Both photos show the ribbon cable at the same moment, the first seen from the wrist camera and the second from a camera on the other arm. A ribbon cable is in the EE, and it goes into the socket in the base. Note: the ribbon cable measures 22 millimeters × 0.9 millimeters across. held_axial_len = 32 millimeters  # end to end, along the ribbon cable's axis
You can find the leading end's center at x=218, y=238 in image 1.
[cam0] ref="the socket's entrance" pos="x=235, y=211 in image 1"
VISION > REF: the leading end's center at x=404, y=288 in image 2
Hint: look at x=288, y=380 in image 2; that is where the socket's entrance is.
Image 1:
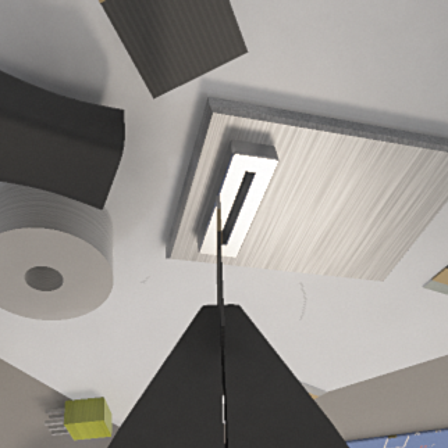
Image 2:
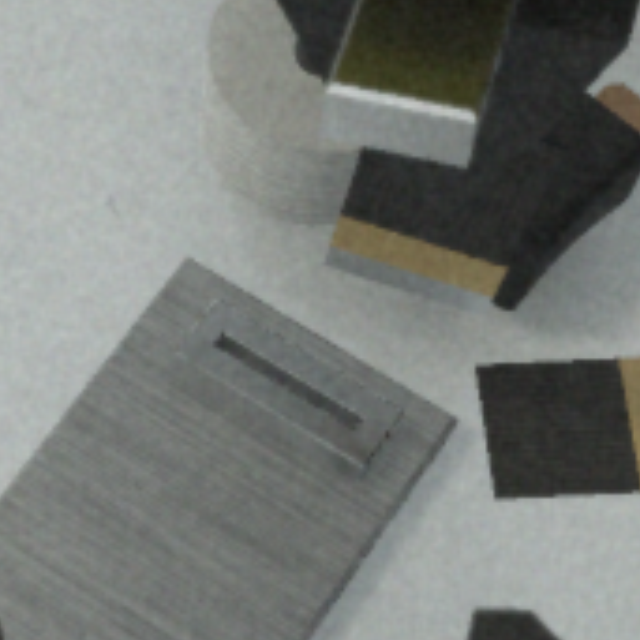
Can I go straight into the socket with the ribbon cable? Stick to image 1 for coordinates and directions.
Not yet. Tilt the ribbon cable's rear end 5° to the right and 3° further from the camera, pivoting on its leading end. Turn it 16° clockwise, as seen from its rear end. Move the ribbon cable 4.8 mm to the right and 12.0 mm further from the camera. Then guide it straight in.
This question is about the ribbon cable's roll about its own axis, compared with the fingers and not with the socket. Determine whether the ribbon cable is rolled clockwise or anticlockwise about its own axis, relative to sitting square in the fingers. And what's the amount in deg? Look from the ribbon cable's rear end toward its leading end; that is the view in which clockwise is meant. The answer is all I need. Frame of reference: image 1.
0°
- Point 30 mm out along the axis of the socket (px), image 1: x=253, y=305
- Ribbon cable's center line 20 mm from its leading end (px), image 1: x=220, y=312
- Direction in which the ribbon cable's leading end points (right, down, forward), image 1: [0.03, -0.80, 0.61]
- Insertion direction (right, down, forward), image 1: [-0.06, -0.81, 0.58]
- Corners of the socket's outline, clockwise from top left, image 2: x=224, y=333, x=362, y=417, x=354, y=428, x=216, y=344
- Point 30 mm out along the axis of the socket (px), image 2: x=319, y=261
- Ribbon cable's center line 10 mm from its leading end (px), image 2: x=423, y=239
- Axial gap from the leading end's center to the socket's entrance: 20.2 mm
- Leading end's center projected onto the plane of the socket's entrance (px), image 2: x=376, y=365
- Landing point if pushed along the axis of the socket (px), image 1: x=208, y=176
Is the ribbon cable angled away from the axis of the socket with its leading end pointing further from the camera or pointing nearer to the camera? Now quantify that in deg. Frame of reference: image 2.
5° nearer
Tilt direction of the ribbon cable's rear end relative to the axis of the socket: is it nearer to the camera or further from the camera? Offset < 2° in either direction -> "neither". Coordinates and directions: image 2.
Further
